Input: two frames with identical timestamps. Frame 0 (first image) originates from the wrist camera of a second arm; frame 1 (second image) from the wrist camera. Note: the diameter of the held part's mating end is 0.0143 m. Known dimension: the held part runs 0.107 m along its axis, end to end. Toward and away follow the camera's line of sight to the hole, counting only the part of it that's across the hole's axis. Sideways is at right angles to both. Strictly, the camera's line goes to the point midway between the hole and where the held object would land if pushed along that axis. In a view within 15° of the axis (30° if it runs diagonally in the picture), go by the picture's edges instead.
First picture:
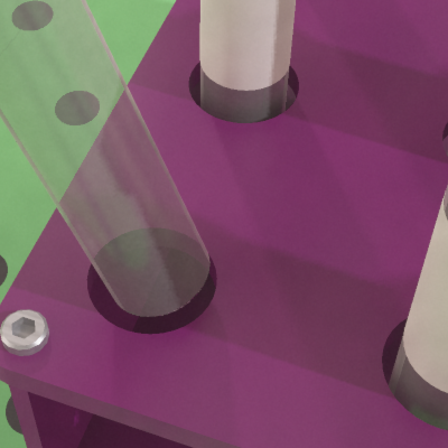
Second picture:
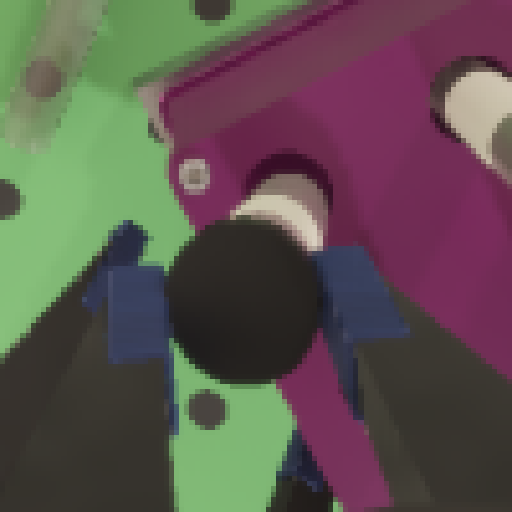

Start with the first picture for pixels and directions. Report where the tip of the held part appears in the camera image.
(162, 277)

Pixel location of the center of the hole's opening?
(151, 278)

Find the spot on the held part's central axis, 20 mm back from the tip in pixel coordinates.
(108, 180)

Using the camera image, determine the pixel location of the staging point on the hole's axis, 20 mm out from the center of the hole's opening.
(146, 184)

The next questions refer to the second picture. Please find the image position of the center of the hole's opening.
(287, 196)

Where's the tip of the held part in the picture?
(290, 209)

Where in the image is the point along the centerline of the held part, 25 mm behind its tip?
(283, 223)

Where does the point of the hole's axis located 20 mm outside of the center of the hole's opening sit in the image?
(303, 233)

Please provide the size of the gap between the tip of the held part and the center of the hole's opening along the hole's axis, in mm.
2 mm

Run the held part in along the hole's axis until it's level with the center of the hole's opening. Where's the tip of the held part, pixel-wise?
(288, 206)

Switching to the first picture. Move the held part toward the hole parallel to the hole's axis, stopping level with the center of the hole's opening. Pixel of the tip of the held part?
(162, 286)

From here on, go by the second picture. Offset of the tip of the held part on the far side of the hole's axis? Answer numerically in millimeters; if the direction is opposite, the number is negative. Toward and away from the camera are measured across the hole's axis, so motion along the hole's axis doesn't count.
+2

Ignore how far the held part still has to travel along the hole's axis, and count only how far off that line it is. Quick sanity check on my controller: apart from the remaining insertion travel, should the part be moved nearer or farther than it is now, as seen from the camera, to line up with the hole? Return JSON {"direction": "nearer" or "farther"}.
{"direction": "nearer"}

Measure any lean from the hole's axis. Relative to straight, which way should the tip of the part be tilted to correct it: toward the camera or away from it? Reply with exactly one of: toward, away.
toward

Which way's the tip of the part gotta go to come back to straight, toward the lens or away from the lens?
Toward

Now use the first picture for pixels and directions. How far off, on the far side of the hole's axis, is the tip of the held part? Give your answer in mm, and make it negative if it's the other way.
-1
